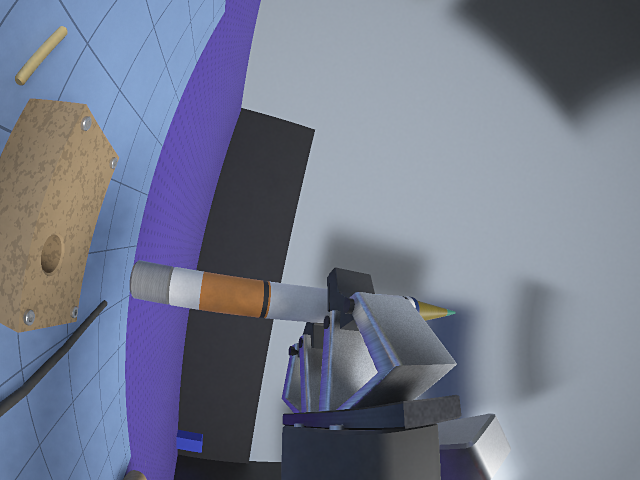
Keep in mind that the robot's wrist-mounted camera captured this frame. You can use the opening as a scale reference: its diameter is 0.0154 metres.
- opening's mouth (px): [53, 254]
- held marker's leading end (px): [134, 278]
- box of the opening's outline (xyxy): [42, 235, 63, 273]
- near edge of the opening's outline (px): [43, 251]
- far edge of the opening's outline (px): [62, 257]
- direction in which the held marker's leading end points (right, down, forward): [-0.93, -0.17, -0.34]
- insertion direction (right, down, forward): [-0.93, -0.22, -0.30]
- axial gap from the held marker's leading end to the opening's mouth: 39.2 mm
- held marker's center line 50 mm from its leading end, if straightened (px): [266, 308]
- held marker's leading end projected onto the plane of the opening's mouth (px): [52, 252]

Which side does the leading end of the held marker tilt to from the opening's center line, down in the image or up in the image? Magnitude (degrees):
down, 3.7°

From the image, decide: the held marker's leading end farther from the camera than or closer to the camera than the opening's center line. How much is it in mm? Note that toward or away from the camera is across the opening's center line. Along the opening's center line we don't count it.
closer, 1.1 mm

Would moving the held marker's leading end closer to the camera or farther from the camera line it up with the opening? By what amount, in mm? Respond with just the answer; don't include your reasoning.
farther, 1.1 mm

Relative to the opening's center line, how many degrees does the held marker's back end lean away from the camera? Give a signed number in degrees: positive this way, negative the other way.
1.5
